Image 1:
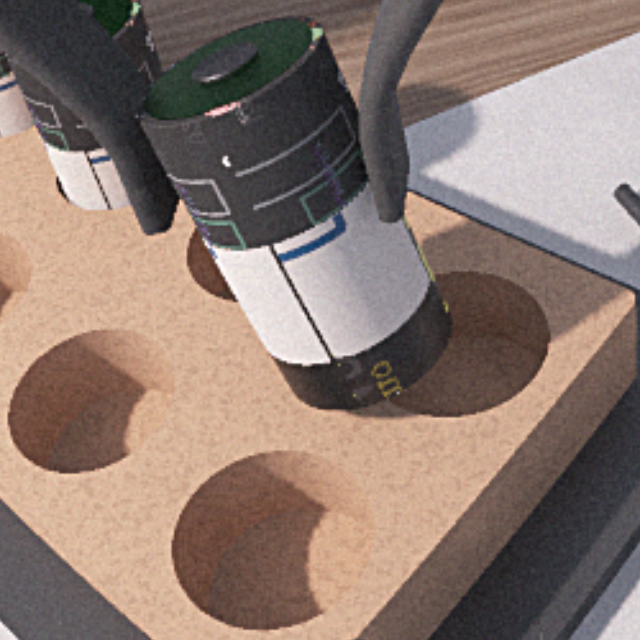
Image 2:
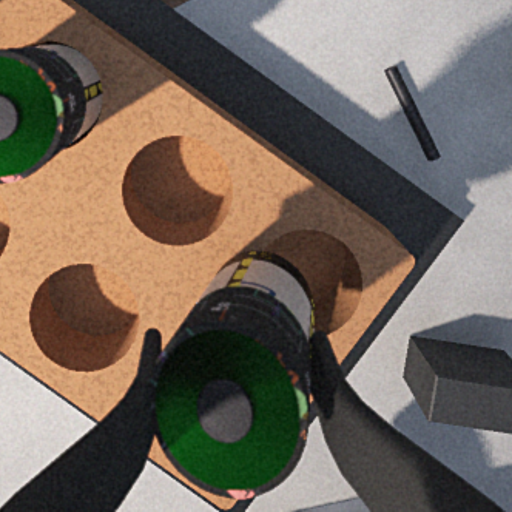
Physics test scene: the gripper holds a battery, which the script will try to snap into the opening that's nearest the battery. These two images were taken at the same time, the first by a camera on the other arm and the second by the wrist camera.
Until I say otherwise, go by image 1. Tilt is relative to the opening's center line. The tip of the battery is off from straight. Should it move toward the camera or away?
away

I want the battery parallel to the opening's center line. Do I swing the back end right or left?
Right

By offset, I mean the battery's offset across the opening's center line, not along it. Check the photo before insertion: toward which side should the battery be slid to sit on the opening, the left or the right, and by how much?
The right, 15.9 mm

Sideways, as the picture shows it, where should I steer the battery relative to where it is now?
Further right
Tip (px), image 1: (369, 348)
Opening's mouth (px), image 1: (455, 340)
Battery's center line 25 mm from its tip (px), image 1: (314, 243)
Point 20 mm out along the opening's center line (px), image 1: (440, 268)
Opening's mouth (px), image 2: (306, 284)
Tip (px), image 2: (260, 304)
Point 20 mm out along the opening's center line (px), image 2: (320, 318)
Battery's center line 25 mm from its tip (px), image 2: (249, 336)
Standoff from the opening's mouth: 4.4 mm
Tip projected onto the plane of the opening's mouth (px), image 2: (259, 297)
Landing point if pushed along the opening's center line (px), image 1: (373, 362)
